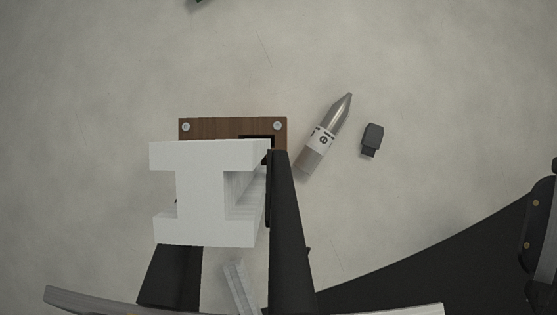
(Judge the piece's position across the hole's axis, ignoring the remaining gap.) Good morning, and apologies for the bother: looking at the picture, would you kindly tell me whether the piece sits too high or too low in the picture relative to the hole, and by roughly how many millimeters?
Too low, by 0.9 mm

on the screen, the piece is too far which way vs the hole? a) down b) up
a
